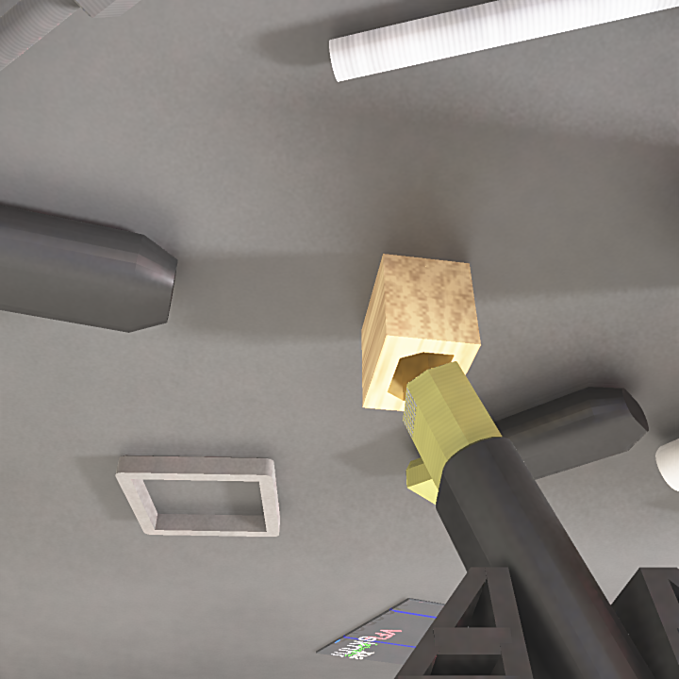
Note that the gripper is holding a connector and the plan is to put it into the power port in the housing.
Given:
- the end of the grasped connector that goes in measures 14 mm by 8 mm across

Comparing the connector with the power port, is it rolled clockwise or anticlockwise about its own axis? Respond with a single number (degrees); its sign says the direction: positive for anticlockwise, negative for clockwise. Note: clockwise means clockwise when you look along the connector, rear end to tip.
9
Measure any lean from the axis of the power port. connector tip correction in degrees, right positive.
21
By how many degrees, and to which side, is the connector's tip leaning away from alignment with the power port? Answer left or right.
21 degrees, left
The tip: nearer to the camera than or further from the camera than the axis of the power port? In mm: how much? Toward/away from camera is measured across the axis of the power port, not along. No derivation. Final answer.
5.4 mm nearer
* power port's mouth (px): (418, 378)
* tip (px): (427, 394)
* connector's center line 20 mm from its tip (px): (487, 505)
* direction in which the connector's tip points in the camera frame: [-0.34, -0.72, 0.60]
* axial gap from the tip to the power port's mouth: 7.0 mm
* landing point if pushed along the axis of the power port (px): (424, 358)
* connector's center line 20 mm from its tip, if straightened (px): (437, 515)
